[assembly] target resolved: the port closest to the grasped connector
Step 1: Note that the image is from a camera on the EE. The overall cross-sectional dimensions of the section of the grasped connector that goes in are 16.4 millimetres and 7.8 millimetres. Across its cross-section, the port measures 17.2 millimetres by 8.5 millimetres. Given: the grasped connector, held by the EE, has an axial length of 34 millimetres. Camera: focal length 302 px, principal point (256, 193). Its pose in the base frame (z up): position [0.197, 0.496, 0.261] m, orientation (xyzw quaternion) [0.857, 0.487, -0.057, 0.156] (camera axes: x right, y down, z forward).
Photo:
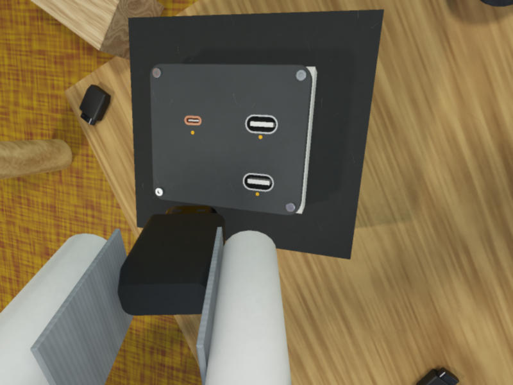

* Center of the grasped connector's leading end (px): (192, 216)
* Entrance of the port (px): (258, 182)
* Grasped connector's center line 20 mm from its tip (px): (178, 257)
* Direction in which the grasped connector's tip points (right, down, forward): [-0.01, -0.46, 0.89]
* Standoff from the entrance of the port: 87 mm
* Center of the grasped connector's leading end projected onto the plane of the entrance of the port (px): (259, 174)
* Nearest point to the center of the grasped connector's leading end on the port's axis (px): (191, 230)
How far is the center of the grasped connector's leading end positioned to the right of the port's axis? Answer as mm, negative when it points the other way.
+1
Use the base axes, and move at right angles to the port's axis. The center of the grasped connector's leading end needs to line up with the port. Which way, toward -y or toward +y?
-y
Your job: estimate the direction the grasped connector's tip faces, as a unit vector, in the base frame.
[-0.35, -0.08, -0.93]
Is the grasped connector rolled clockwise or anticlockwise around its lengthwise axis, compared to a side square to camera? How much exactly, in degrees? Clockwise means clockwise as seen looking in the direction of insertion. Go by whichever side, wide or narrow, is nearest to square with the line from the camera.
22° anticlockwise
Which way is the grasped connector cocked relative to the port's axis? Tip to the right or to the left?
Left
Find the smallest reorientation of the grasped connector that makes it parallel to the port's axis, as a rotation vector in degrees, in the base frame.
[5, -21, 0]
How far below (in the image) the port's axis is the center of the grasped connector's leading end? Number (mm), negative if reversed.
-5
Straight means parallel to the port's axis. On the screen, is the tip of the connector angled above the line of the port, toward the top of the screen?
Yes
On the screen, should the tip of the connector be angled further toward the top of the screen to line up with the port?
No
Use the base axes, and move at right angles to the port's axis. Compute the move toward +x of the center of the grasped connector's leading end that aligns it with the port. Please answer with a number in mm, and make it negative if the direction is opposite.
+4
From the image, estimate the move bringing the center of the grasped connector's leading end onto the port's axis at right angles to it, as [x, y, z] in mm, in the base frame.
[3.7, -2.9, 0.0]
